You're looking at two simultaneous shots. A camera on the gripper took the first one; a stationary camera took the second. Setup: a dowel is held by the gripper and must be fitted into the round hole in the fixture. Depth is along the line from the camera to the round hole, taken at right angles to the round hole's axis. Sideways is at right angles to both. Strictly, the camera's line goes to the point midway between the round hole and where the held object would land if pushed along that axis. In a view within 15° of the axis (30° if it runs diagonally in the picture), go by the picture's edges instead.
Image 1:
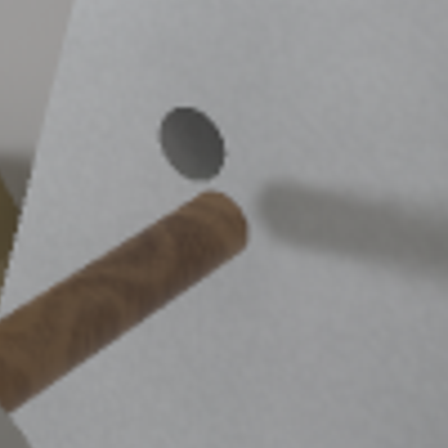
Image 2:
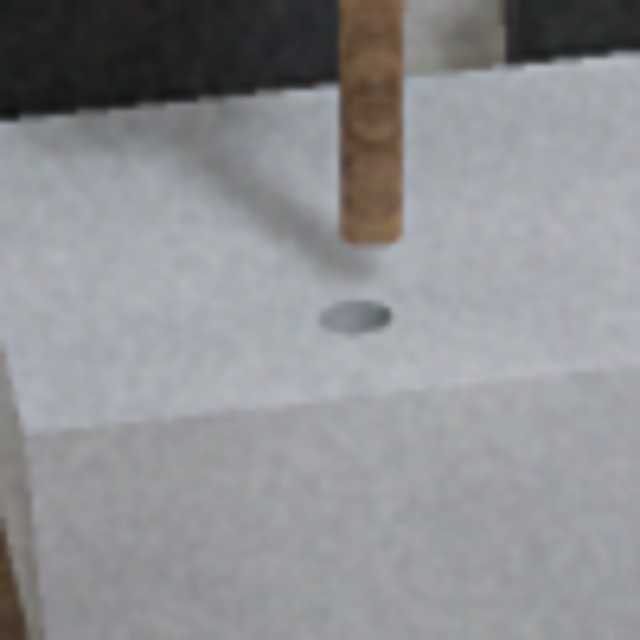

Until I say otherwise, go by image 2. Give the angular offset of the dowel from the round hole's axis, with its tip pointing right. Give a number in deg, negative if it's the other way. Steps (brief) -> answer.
Tip at (371, 233)
10 mm back along its center line: (372, 113)
If it were straight, that would be at (364, 113)
The difference has a component of 7.7 px right
At about 13.12 px/mm, that's 7.7 / 13.12 = 0.6 mm
Its rear end leans asin(0.6 / 10) = 3° that way, so its tip points left
So: -3

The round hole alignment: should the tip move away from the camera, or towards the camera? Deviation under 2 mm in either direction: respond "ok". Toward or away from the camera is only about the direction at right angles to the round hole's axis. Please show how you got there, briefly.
Image 2: tip at (371, 233), round hole at (355, 317)
Image 1: tip at (220, 223), round hole at (191, 144)
Let g be the gap along the axis, d the offset away from image 2's camera, and s the offset to the right in image 2
s ≈ 1.6 mm
In image 2 it looks 6.3 mm out along the axis: 0.9 g + 0.44 d = 6.3
In image 1 it looks 5.7 mm across the axis (down is positive): 0.85 d + 0.53 s = 5.7
Solving: g = 4.2 mm, d = 5.7 mm
So: towards
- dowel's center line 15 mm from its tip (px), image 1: (108, 297)
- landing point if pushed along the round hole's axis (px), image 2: (374, 283)
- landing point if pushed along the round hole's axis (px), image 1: (246, 207)
